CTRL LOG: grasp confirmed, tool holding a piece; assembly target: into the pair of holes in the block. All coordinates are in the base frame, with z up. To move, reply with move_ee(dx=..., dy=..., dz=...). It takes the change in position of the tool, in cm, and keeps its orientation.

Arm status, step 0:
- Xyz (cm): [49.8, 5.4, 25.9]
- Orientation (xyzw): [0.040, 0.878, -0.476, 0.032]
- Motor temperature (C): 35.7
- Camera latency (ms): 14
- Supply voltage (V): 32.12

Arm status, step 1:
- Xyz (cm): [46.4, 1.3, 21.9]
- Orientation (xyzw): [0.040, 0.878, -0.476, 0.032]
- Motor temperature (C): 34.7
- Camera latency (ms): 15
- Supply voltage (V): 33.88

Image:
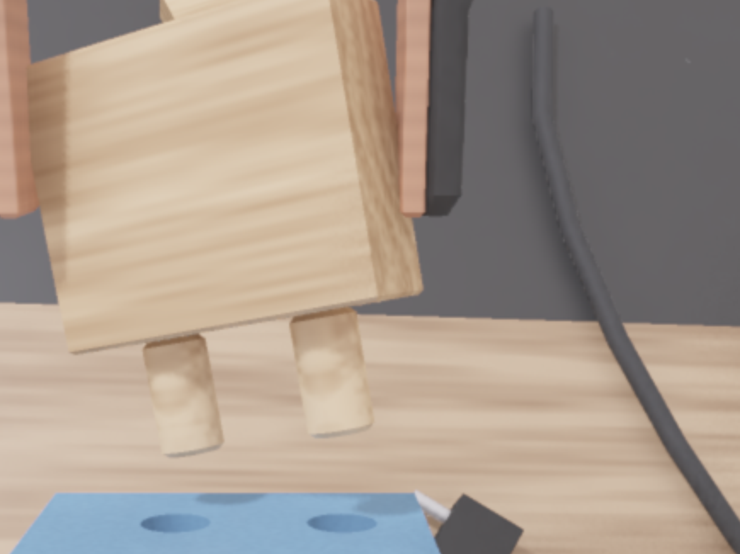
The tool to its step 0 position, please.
move_ee(dx=3.4, dy=4.1, dz=4.0)

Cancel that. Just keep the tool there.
move_ee(dx=0.0, dy=0.0, dz=0.0)
